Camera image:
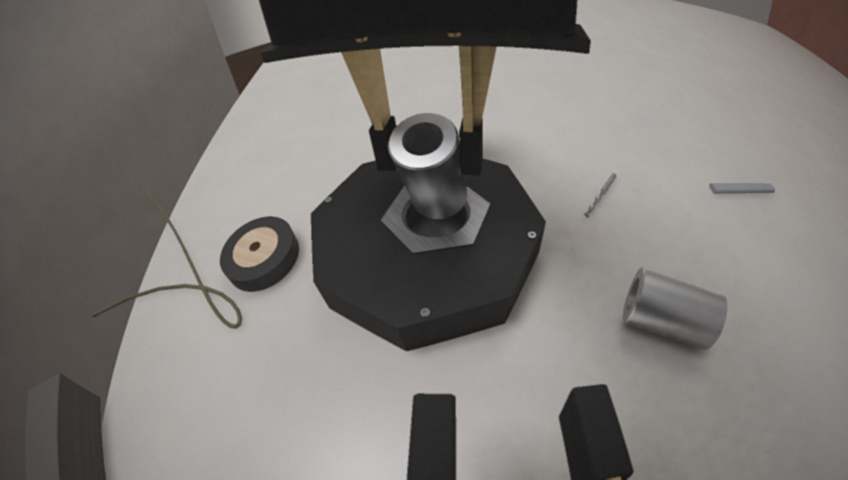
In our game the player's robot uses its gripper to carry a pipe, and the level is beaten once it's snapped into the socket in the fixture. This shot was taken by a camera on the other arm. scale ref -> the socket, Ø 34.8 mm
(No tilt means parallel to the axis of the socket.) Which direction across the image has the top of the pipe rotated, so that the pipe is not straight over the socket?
Left
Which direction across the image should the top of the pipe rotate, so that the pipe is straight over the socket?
Right
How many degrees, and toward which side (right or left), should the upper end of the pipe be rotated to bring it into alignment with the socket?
6° to the right
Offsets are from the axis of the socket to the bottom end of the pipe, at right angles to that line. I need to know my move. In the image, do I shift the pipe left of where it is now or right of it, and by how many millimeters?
Left of it, 3.0 mm
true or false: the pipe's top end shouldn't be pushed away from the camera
false
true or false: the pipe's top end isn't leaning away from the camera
true
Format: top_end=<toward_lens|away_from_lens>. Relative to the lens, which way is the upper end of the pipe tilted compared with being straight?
top_end=toward_lens
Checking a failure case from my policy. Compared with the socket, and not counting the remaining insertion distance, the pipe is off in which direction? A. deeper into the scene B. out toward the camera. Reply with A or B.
A
